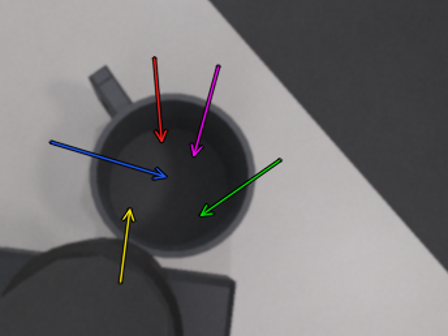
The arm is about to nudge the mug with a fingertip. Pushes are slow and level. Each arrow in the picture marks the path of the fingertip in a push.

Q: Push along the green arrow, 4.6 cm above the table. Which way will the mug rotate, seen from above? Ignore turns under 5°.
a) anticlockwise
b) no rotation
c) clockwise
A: c
